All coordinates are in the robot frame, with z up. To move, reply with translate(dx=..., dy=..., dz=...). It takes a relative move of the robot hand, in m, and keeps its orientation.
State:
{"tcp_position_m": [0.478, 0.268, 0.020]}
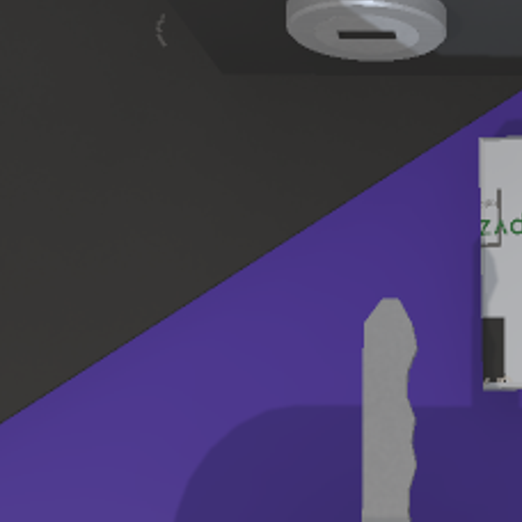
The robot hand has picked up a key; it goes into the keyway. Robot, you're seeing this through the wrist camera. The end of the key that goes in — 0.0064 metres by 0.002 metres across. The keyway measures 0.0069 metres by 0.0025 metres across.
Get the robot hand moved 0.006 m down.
translate(dx=0.000, dy=0.000, dz=-0.006)
